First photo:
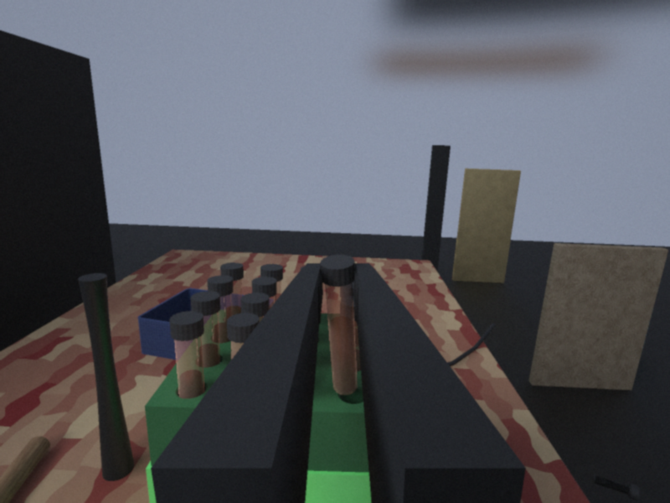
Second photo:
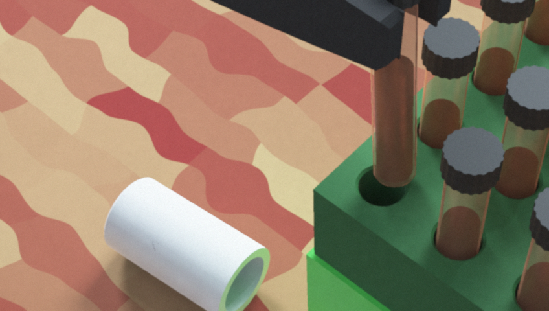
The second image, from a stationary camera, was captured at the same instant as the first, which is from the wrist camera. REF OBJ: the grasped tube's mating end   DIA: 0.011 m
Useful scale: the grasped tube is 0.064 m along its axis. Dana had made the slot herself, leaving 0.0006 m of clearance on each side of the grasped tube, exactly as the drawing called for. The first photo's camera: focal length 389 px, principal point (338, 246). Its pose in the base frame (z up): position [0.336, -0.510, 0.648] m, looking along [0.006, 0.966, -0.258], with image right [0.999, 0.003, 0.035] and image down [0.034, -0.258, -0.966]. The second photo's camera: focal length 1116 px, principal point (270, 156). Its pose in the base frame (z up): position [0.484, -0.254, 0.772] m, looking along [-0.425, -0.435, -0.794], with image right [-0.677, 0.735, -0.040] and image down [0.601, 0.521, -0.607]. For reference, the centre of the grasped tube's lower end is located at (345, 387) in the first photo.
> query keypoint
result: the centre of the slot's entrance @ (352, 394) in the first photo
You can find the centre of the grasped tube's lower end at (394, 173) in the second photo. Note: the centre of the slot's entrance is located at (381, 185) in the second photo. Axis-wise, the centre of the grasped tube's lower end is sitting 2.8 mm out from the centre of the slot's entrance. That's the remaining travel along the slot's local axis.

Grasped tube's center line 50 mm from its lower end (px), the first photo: (339, 292)
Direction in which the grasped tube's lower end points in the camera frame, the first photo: [0.06, 0.92, 0.39]
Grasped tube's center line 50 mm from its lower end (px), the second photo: (393, 15)
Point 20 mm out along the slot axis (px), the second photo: (385, 137)
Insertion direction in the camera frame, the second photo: [0.04, 0.61, 0.79]
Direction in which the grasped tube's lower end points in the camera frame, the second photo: [0.08, 0.73, 0.68]
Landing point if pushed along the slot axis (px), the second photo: (394, 179)
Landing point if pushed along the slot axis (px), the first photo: (345, 392)
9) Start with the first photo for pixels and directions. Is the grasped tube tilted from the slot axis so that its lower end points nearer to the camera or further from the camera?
Further
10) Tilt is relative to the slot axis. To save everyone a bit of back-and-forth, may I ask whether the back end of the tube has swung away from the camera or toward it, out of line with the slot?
Toward
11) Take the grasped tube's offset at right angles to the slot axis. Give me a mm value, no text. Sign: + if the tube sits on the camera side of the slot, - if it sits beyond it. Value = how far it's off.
-1.1
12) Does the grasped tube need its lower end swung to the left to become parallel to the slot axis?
Yes
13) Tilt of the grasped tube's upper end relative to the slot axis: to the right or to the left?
Left
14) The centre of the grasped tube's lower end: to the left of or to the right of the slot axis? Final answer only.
Left
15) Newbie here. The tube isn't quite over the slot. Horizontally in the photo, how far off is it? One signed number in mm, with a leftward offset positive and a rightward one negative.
+3.5 mm
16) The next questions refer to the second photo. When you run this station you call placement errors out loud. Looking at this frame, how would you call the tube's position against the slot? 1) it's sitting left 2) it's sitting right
2
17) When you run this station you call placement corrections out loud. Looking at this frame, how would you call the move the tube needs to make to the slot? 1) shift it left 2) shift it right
1
